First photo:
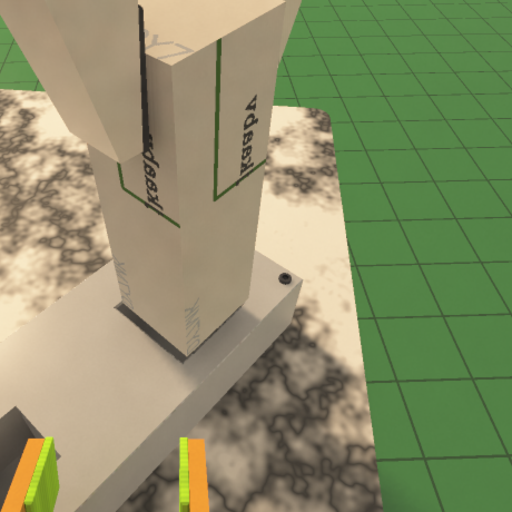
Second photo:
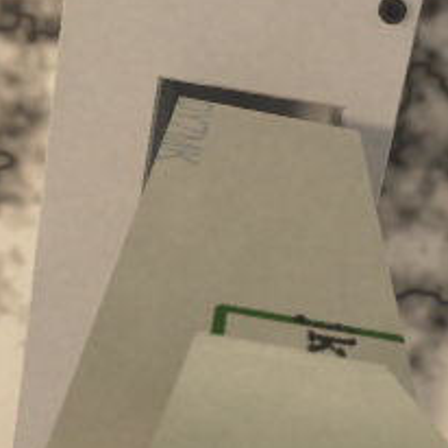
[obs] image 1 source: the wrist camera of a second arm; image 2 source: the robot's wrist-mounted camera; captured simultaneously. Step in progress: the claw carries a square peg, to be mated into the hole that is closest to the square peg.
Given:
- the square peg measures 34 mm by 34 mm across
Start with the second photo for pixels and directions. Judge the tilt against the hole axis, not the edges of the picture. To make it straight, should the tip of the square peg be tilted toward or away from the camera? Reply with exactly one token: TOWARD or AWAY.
AWAY

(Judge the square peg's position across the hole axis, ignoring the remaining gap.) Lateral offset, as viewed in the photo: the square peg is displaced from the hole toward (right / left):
Right

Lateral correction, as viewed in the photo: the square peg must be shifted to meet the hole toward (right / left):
Left

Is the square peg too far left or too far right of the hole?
right
